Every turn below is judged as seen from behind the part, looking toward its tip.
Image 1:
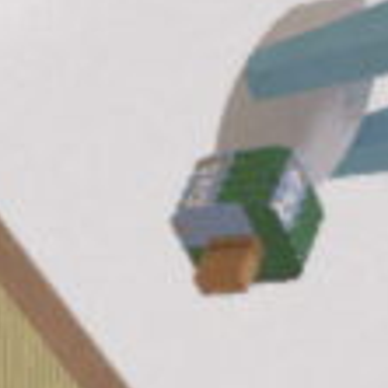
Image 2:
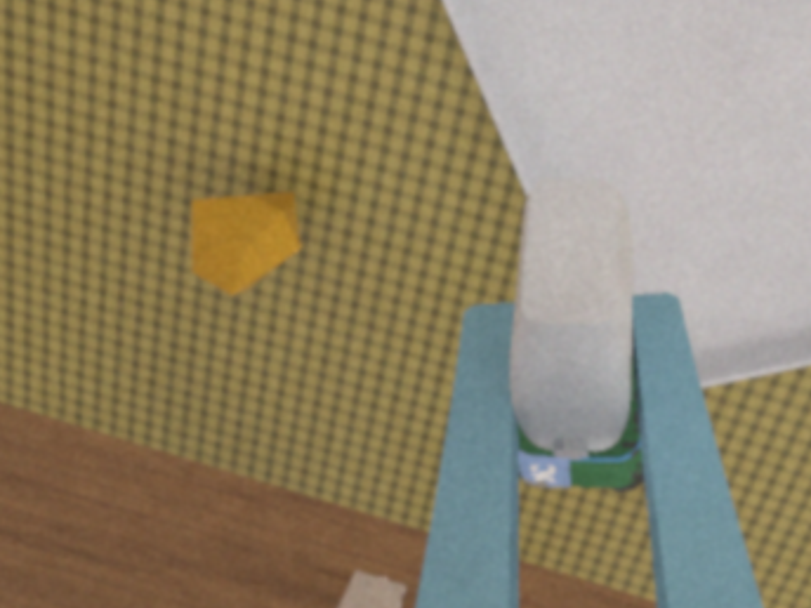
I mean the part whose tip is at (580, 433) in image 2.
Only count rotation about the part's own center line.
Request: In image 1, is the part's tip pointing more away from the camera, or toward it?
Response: Toward
